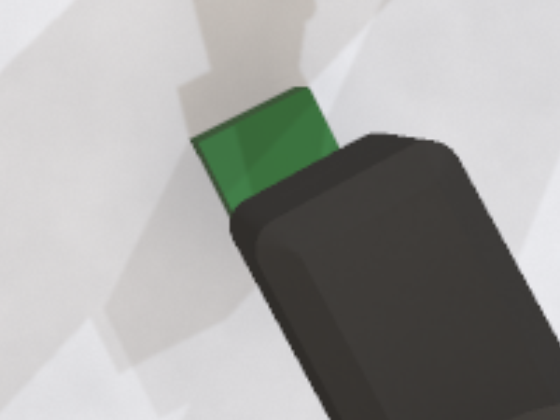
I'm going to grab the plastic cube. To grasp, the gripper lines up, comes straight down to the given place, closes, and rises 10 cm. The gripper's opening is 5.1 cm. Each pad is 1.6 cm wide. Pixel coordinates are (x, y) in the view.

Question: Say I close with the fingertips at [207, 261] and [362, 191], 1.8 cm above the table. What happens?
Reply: It's held firmly, and lifts cleanly.
